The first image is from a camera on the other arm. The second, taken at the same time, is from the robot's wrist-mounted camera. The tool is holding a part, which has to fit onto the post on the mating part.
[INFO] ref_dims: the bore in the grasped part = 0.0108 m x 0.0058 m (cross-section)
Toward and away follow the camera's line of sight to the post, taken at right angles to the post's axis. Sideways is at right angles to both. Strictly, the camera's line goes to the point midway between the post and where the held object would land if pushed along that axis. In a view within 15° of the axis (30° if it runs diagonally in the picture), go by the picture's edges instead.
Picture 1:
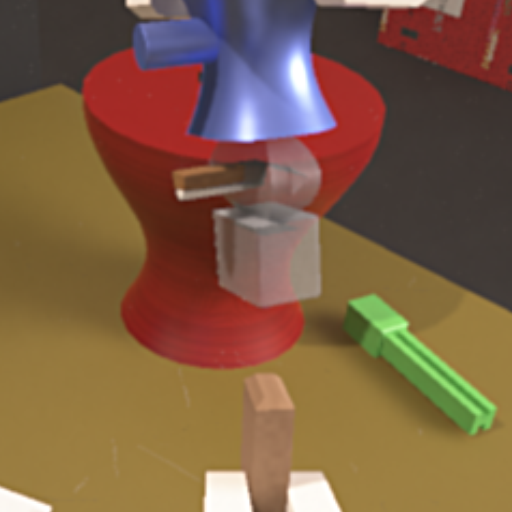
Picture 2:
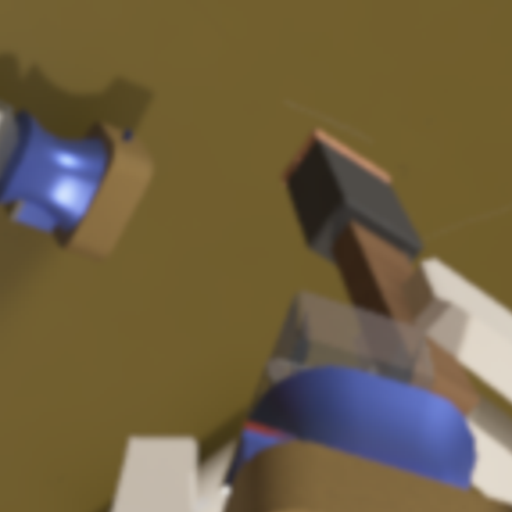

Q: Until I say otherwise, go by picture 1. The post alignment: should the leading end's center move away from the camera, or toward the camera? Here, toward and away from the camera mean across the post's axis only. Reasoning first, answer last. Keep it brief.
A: Picture 1: leading end at (268, 291), post at (269, 384)
Picture 2: leading end at (345, 346), post at (435, 401)
Let g be the gap along the axis, d the offset away from picture 1's camera, and s the offset to the right in picture 1
s ≈ -0.7 mm
In picture 1 it looks 13.5 mm out along the axis: 0.92 g + 0.4 d = 13.5
In picture 2 it looks -9.2 mm out along the axis: 0.48 g - 0.82 d - 0.31 s = -9.2
Solving: g = 7.7 mm, d = 16.0 mm
Answer: Toward

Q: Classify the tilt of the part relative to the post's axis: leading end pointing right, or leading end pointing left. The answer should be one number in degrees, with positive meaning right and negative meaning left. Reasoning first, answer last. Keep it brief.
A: Leading end at (268, 291)
30 mm back along its center line: (255, 71)
If it were straight, that would be at (279, 70)
The difference has a component of 23.6 px left
At about 7.67 px/mm, that's 23.6 / 7.67 = 3.1 mm
Its rear end leans asin(3.1 / 30) = 6° that way, so its leading end points right
Answer: 6

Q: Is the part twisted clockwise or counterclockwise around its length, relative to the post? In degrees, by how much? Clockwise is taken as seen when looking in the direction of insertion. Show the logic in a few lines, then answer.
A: Across its leading end, its midline runs from (238, 297) to (298, 285)
Matched to the post, that would run from (235, 294) to (301, 287)
So it's rolled about 16° counterclockwise
Answer: Counterclockwise, 16 degrees

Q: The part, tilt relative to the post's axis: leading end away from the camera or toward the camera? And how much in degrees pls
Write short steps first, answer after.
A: If it were straight, the part would be seen about 72° from end-on
It's seen about 74° from end-on
Its rear end leans 74 - 72 = 2° away from the camera, so its leading end points toward the camera
Answer: Toward, 2 degrees

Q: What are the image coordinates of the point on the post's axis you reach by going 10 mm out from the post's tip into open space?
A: (272, 313)

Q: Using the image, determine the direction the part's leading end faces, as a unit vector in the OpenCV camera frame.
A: [0.09, 0.92, 0.39]

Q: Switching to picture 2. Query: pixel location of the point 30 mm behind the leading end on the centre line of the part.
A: (363, 498)

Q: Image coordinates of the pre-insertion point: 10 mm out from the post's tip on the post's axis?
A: (453, 441)

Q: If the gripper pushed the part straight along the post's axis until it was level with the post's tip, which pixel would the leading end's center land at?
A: (335, 317)

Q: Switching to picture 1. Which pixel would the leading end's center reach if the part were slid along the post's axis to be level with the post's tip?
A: (266, 341)

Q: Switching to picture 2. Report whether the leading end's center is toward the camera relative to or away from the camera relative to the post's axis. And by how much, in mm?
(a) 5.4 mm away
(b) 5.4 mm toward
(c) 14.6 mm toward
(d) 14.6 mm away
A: c
